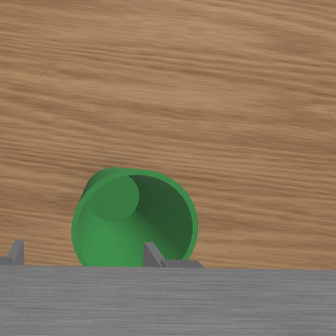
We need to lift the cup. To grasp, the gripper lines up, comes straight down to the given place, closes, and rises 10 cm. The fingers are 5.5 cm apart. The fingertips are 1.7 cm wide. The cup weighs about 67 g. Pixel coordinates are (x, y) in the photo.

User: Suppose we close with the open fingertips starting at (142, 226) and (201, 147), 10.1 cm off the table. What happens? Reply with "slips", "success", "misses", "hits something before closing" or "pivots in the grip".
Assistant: misses
